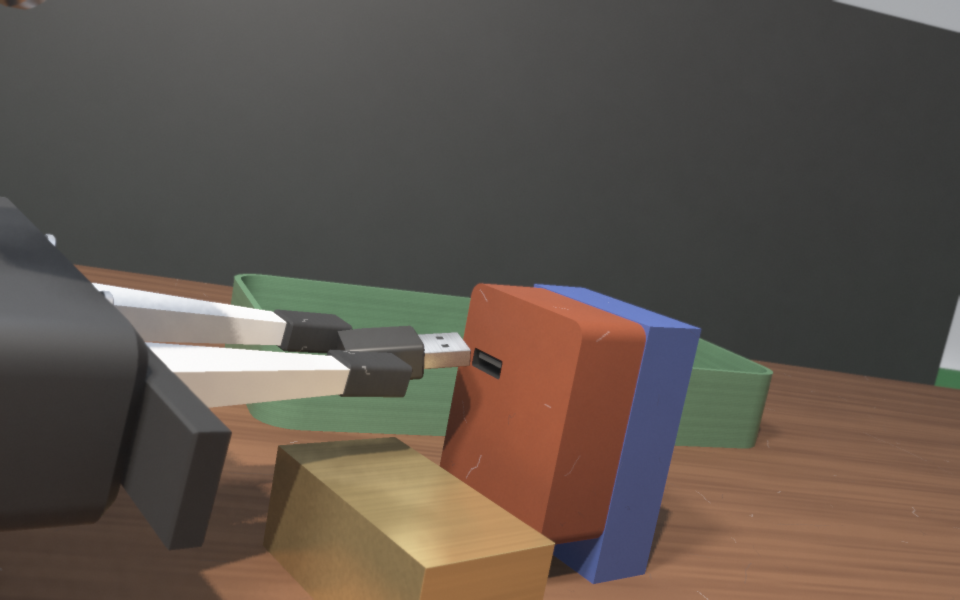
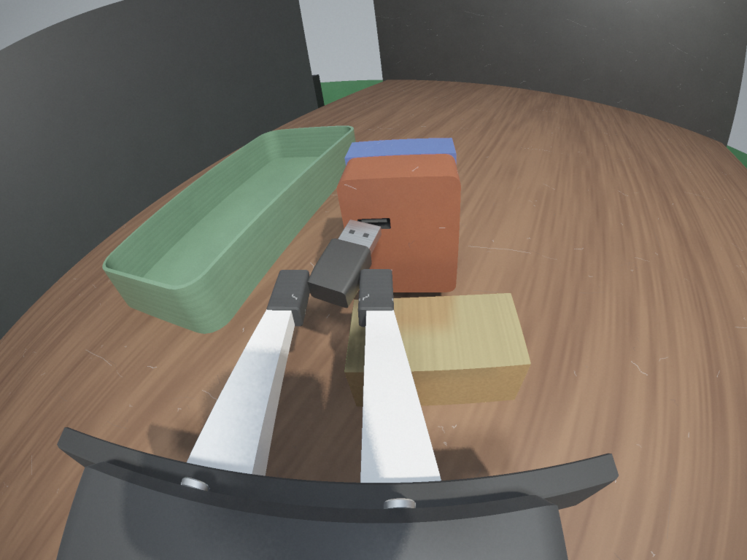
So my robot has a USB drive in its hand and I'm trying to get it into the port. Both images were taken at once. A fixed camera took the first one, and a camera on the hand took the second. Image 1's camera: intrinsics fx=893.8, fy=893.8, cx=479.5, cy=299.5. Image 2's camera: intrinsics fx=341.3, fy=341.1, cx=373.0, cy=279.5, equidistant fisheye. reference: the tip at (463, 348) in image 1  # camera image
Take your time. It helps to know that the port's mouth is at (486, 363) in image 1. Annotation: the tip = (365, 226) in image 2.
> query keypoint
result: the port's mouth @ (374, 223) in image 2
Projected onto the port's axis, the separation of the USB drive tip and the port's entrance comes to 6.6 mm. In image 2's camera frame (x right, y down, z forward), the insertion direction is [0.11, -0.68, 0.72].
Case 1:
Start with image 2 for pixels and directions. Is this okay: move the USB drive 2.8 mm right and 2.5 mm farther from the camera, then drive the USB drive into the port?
Not yet. Swing the USB drive's back end 13° right and 14° closer to the camera, pivoting on its tip. Twist it 5° counterclockwise, as seen from its back end. Then make that move, and slide it straight in.

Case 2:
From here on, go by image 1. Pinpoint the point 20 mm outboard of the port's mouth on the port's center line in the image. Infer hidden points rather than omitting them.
(421, 362)

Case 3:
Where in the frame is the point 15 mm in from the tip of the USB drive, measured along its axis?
(405, 352)

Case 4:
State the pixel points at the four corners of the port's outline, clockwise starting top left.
(474, 347), (503, 361), (499, 380), (471, 365)

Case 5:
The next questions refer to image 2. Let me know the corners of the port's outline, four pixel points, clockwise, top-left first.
(357, 219), (389, 217), (391, 228), (358, 229)

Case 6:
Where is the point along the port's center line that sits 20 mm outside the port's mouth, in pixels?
(367, 257)

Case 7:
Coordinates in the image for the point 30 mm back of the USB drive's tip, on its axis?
(328, 292)

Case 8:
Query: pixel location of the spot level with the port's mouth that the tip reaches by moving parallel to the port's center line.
(368, 217)

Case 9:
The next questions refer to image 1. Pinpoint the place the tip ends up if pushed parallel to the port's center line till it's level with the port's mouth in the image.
(484, 349)

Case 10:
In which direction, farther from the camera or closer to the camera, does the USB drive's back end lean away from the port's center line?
farther

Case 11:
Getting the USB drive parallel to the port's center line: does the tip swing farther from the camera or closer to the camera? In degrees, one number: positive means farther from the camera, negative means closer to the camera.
19
